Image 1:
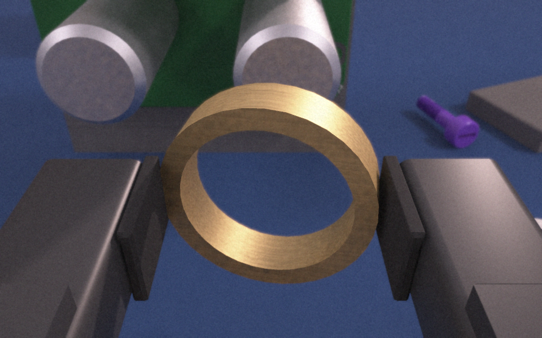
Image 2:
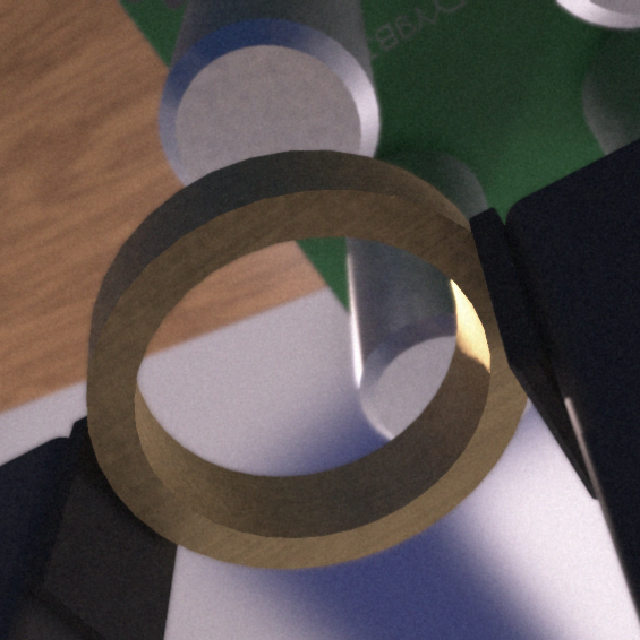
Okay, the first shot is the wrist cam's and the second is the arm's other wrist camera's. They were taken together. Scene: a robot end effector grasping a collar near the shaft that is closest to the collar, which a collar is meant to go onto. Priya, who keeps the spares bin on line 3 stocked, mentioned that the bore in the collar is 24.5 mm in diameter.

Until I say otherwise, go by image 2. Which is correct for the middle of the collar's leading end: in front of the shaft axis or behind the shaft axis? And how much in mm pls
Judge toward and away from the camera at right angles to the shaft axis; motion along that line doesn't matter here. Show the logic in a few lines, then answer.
Image 2: leading end at [299, 345], shaft at [268, 136]
Image 1: leading end at [275, 176], shaft at [287, 81]
Let g be the gap along the axis, d the offset away from image 2's camera, and s the offset to the right in image 2
s ≈ 3.1 mm
In image 2 it looks 15.2 mm out along the axis: 0.43 g + 0.9 d - 0.03 s = 15.2
In image 1 it looks 13.9 mm out along the axis: 0.41 g - 0.71 d - 0.57 s = 13.9
Solving: g = 37.0 mm, d = -0.7 mm
Final answer: in front, 0.7 mm

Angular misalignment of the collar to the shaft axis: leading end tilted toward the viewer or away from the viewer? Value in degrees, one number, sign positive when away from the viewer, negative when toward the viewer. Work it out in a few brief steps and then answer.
If it were straight, the collar would be seen about 38° from end-on
It's seen about 32° from end-on
Its rear end leans 38 - 32 = 6° toward the viewer, so its leading end points away from the viewer
Final answer: 6

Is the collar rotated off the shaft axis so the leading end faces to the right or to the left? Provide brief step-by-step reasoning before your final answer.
Leading end at [299, 345]
10 mm back along its center line: [324, 423]
If it were straight, that would be at [299, 437]
The difference has a component of 23.8 px to the right
At about 15.13 px/mm, that's 23.8 / 15.13 = 1.6 mm
Its rear end leans asin(1.6 / 10) = 9° that way, so its leading end points to the left
Final answer: left
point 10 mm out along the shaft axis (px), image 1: [288, 102]
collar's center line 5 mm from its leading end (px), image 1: [268, 196]
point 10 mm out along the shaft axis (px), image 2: [266, 181]
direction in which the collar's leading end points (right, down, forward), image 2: [-0.17, -0.50, 0.85]
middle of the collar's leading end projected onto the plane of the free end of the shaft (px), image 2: [298, 132]
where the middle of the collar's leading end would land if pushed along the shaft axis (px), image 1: [273, 75]

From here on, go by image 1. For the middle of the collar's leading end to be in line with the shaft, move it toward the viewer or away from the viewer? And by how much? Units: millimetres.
away, 1.4 mm

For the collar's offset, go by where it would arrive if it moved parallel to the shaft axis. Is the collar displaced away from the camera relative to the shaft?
No
